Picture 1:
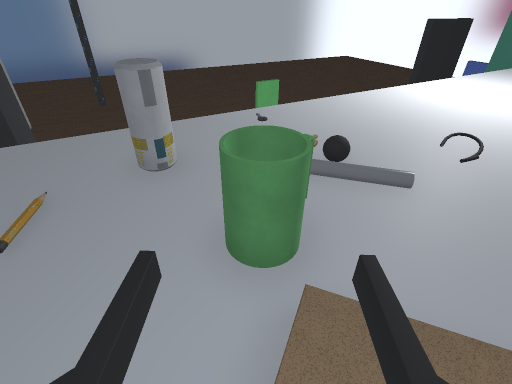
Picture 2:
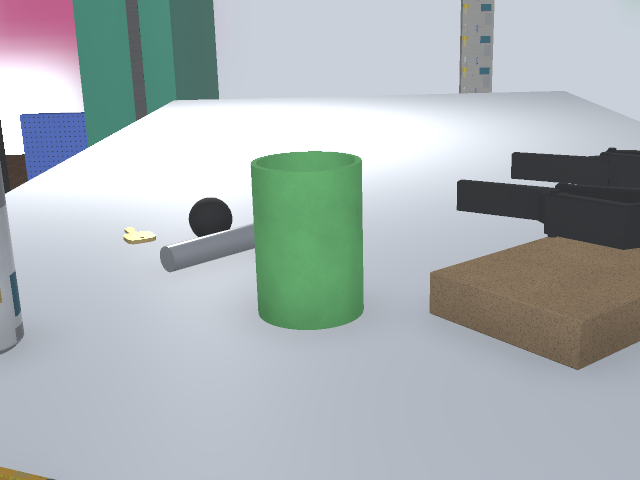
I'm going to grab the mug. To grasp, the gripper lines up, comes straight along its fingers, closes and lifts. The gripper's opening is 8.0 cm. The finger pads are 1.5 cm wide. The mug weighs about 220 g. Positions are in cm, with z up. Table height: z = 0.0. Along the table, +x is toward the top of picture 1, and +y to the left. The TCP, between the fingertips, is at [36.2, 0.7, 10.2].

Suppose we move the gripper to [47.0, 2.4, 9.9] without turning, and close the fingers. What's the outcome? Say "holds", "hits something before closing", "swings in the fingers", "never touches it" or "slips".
hits something before closing

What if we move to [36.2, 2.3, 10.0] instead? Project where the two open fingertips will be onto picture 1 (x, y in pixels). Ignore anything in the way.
[119, 267] and [314, 271]

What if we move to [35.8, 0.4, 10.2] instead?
[162, 272] and [365, 276]

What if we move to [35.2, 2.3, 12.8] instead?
[82, 234] and [330, 239]
